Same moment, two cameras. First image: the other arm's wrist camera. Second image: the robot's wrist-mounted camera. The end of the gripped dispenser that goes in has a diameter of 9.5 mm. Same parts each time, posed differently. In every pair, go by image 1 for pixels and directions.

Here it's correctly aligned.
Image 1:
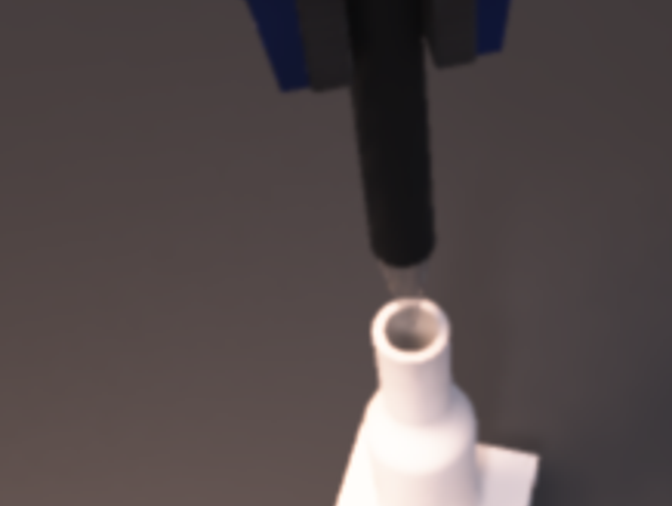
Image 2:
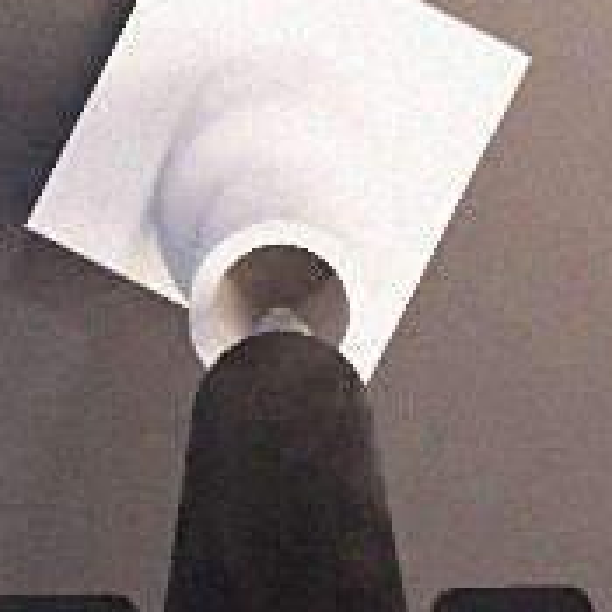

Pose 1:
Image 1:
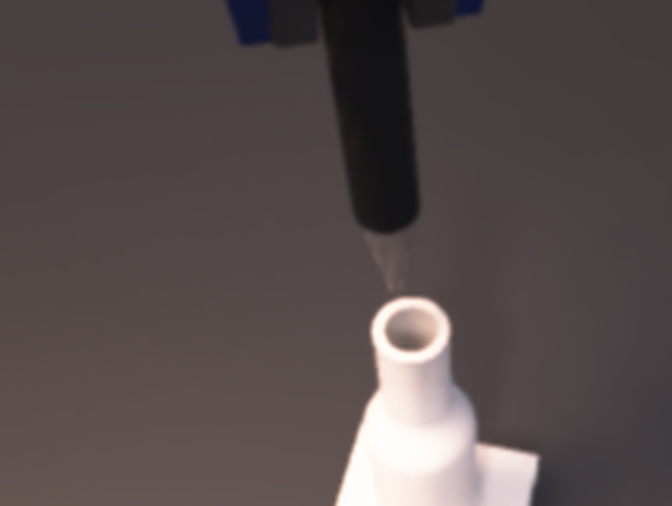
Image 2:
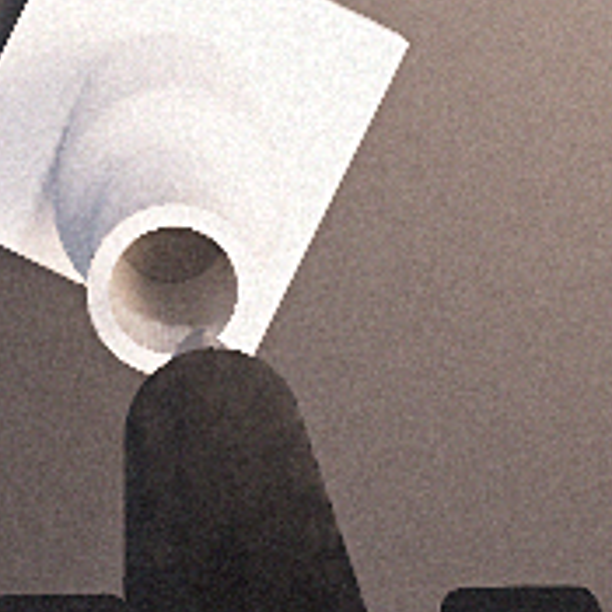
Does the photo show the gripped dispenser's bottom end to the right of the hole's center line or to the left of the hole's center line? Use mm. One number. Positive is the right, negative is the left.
-1.8

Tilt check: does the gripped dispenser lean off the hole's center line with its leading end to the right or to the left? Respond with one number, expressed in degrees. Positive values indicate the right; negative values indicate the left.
+0.7

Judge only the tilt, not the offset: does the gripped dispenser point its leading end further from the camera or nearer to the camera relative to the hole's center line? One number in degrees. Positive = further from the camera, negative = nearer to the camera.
+2.3
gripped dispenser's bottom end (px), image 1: [397, 290]
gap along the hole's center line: 12.0 mm

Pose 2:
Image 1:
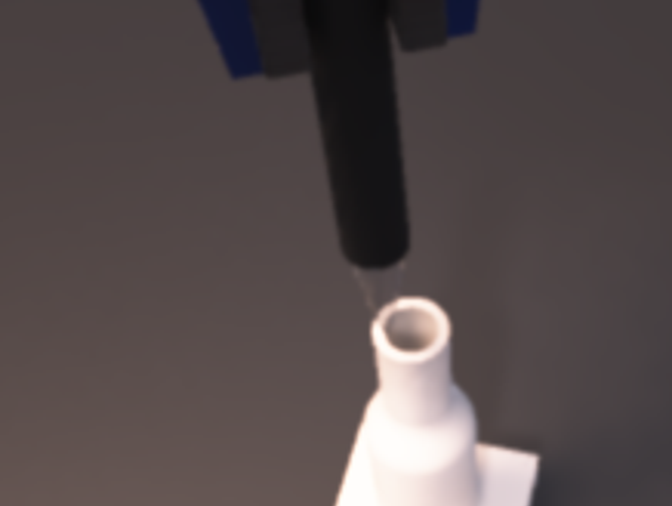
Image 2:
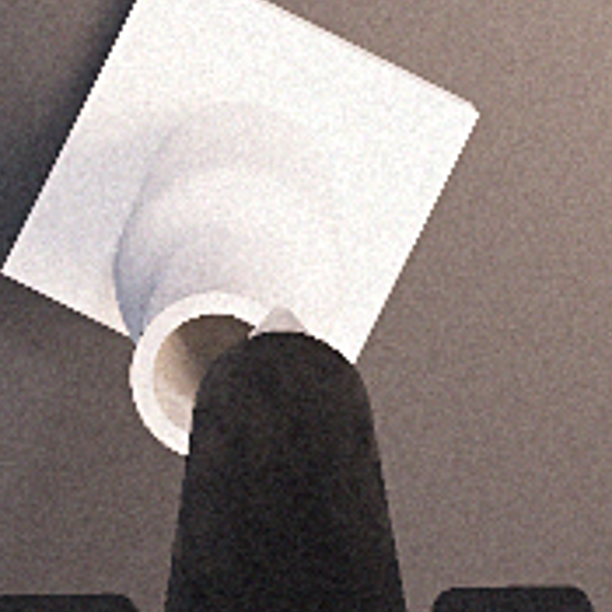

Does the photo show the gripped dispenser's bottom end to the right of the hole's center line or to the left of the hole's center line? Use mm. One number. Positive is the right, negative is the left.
-4.2

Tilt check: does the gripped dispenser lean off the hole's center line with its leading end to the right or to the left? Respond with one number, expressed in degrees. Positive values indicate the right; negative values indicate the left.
+0.3

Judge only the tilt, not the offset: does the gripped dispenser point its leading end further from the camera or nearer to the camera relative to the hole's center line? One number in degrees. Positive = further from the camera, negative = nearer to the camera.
+0.1
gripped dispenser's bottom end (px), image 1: [387, 329]
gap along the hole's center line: 14.1 mm

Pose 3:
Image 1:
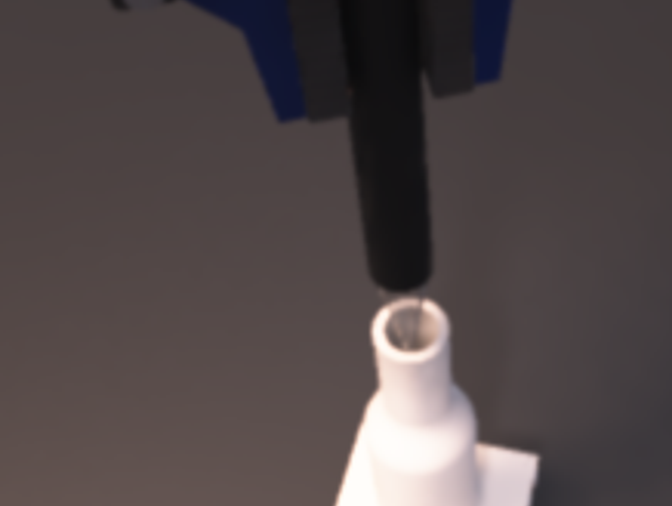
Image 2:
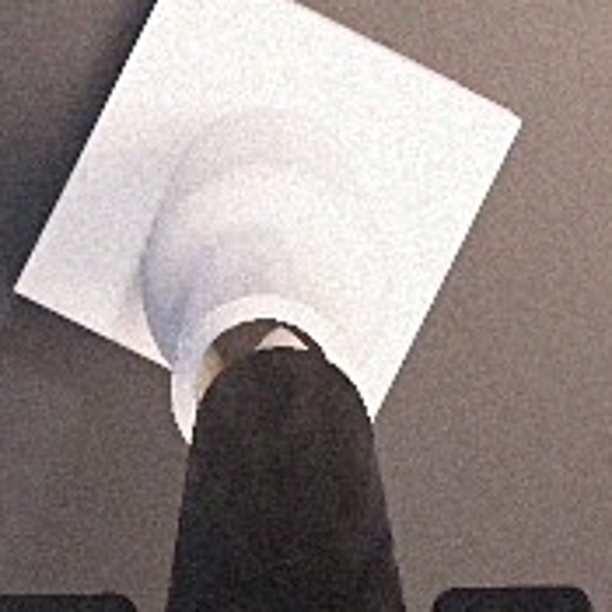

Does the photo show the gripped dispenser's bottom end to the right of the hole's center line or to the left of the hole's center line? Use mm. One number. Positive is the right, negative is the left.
-0.7

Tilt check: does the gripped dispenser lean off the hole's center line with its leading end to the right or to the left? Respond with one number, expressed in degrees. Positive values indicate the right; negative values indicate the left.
0.0

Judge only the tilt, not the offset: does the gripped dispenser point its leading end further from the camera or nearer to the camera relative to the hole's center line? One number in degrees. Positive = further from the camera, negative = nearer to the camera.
0.0
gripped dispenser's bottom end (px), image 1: [408, 346]
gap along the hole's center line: 0.1 mm
